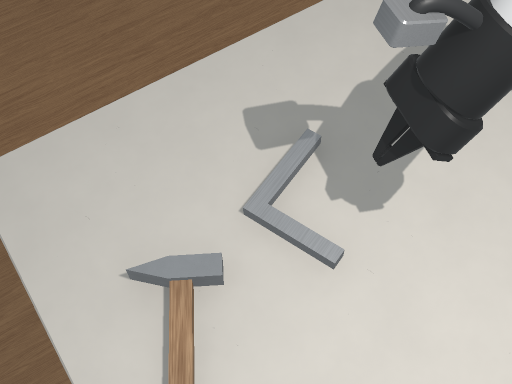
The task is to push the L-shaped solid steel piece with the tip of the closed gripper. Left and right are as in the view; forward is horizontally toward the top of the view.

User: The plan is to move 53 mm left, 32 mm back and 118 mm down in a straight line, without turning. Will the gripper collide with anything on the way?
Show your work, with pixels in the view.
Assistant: Path of the gripper's tip: (376, 161) to (313, 249)
Height above the table: 126 mm to 8 mm
After 124 mm, a finger hits the L-shaped solid steel piece at (317, 242).
Answer: Yes.
